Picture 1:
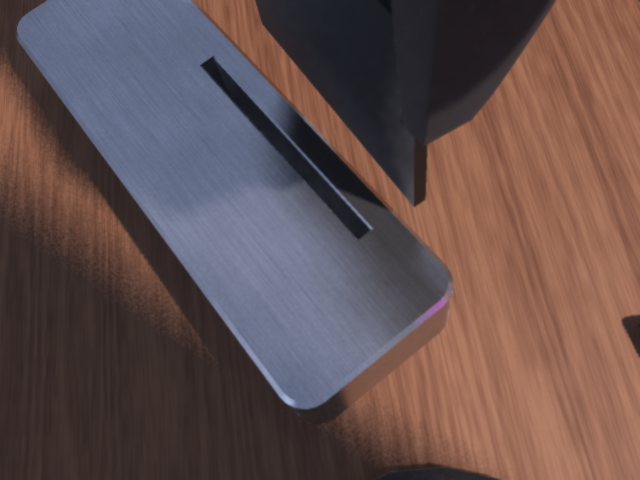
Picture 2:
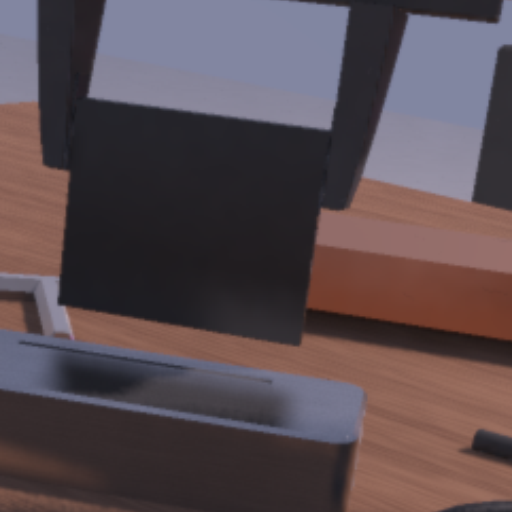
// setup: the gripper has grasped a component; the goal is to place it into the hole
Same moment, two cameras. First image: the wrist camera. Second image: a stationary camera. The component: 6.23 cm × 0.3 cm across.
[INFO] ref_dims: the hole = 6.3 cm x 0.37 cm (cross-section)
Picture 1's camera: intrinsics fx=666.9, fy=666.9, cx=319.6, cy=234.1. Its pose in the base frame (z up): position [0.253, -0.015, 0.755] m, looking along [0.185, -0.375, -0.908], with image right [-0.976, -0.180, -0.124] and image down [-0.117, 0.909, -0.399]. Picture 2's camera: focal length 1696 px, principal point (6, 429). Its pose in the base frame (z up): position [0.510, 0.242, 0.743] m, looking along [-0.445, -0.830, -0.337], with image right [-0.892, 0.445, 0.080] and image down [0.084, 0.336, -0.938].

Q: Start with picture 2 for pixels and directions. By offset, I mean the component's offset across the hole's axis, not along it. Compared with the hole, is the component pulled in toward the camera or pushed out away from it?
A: Pushed out
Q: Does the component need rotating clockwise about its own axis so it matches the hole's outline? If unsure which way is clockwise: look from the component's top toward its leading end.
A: no
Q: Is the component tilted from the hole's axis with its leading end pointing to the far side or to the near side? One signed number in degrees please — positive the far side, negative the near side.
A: 0
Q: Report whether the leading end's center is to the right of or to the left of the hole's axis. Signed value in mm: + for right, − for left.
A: 7
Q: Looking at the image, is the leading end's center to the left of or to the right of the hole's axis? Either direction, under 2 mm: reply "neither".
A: right
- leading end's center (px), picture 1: (337, 105)
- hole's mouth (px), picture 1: (279, 140)
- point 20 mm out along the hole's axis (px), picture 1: (262, 90)
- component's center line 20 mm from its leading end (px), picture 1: (327, 48)
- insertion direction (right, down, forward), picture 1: [0.12, 0.40, 0.91]
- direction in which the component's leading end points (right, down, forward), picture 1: [0.13, 0.40, 0.91]
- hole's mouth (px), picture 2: (143, 360)
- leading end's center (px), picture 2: (177, 324)
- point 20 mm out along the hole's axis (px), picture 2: (151, 281)
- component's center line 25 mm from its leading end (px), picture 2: (188, 226)
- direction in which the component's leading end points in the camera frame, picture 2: [-0.08, 0.94, 0.34]
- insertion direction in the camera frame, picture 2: [-0.08, 0.94, 0.34]
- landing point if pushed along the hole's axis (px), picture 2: (174, 348)
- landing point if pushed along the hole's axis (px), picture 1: (340, 120)
